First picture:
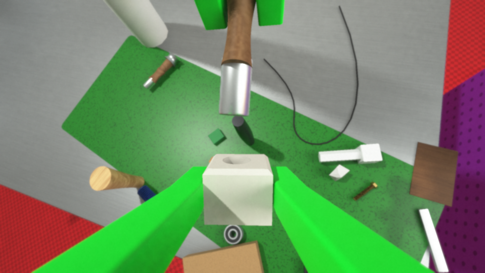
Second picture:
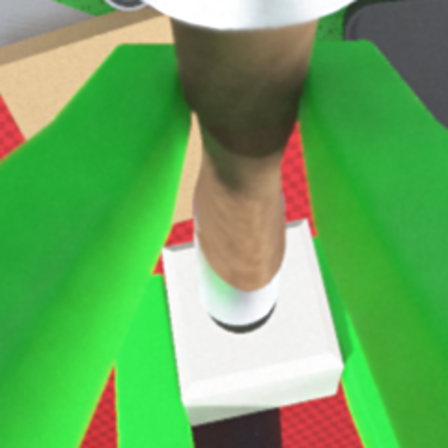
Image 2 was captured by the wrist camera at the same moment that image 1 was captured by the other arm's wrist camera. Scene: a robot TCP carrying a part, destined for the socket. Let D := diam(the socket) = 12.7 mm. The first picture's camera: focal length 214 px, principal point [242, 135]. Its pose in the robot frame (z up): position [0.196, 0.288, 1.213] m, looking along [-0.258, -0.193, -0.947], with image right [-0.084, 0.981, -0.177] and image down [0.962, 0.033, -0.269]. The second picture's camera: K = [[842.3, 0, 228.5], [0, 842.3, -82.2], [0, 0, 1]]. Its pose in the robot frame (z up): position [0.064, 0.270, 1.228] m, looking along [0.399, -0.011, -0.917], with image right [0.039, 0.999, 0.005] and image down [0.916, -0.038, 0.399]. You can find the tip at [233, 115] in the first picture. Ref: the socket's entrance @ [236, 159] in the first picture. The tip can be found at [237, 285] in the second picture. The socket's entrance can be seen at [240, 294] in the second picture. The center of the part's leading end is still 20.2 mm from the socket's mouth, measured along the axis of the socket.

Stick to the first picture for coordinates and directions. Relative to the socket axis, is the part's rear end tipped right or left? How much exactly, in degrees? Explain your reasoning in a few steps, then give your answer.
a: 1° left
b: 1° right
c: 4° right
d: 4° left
Tip at [233, 115]
30 mm back along its center line: [238, 40]
If it were straight, that would be at [232, 36]
The difference has a component of 5.9 px right
At about 2.56 px/mm, that's 5.9 / 2.56 = 2.3 mm
Its rear end leans asin(2.3 / 30) = 4° that way, so its tip points left
Answer: c
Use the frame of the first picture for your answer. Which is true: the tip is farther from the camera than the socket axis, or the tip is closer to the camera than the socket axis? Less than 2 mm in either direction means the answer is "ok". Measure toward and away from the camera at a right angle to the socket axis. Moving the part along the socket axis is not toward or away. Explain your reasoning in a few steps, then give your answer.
The first picture: tip at [233, 115], socket at [236, 159]
The second picture: tip at [237, 285], socket at [240, 294]
Let g be the gap along the axis, d the offset away from the first picture's camera, and s the offset to the right in the first picture
s ≈ -1.2 mm
In the first picture it looks 18.0 mm out along the axis: 0.96 g + 0.29 d = 18.0
In the second picture it looks 1.3 mm out along the axis: 0.28 g + 0.94 d + 0.18 s = 1.3
Solving: g = 20.1 mm, d = -4.4 mm
Answer: Closer
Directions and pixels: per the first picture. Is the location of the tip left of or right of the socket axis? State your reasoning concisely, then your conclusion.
Tip at [233, 115], socket at [236, 159]
Gap along the axis ≈ 20.2 mm
Pushed straight in, it lands at [234, 162]
Its miss has a component of 2.8 px left
Scale that way ≈ 2.31 px/mm
Offset = 2.8 / 2.31 = 1.2 mm
Answer: Left
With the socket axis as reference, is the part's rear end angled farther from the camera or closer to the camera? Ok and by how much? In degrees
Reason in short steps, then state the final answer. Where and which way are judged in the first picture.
Tip at [233, 115]
30 mm back along its center line: [238, 40]
If it were straight, that would be at [232, 36]
The difference has a component of 3.0 px farther from the camera
At about 0.68 px/mm, that's 3.0 / 0.68 = 4.4 mm
Its rear end leans asin(4.4 / 30) = 8° that way, so its tip points closer to the camera
Answer: Farther, 8°
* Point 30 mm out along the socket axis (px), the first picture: [236, 90]
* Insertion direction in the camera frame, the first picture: [0.00, 0.98, 0.18]
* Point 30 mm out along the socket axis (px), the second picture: [235, 230]
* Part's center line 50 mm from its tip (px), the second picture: [242, 70]
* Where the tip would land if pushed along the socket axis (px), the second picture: [240, 323]
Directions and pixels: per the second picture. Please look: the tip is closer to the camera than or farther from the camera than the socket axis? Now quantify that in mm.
Closer, 4.6 mm
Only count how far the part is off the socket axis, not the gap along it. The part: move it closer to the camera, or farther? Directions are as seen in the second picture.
Farther
